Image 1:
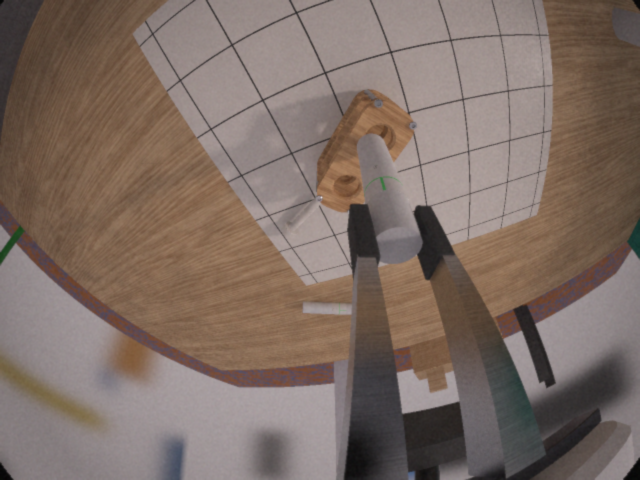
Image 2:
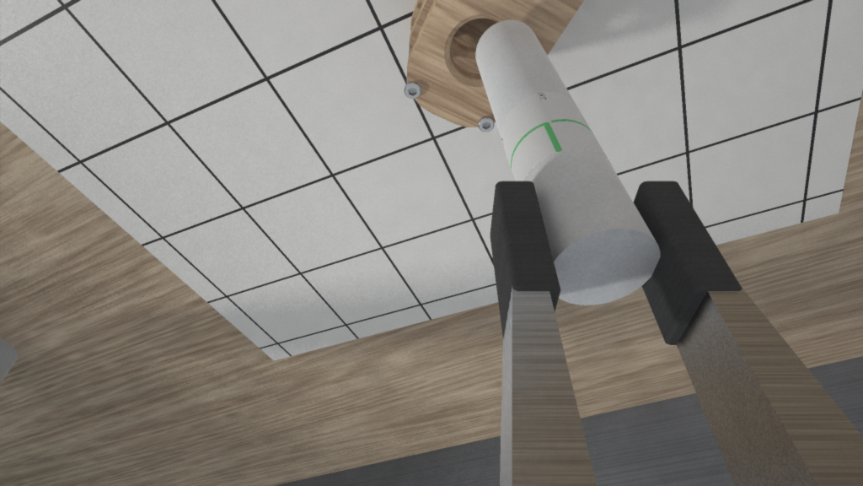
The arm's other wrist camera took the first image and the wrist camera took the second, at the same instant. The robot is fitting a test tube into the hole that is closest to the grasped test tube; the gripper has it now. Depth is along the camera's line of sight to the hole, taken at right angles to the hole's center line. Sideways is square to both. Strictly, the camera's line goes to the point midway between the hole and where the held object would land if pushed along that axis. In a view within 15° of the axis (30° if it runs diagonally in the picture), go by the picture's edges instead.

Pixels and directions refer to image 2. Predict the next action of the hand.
Tilt the test tube's back end 4 degrees left, pivoting on its tip. Move the test tube 8.1 mm left and 1.0 mm to the far side. Then slide it straight in.
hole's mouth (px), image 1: [379, 139]
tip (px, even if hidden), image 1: [371, 146]
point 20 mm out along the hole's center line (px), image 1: [386, 150]
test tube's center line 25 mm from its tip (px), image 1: [375, 161]
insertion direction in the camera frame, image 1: [0.00, -0.69, 0.73]
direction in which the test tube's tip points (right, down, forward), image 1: [0.07, -0.68, 0.73]
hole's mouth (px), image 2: [480, 52]
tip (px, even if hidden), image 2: [506, 50]
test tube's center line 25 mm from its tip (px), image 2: [521, 86]
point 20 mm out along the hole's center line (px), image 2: [485, 78]
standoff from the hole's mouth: 7.0 mm
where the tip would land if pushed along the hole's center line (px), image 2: [503, 42]
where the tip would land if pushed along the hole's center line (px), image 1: [369, 142]
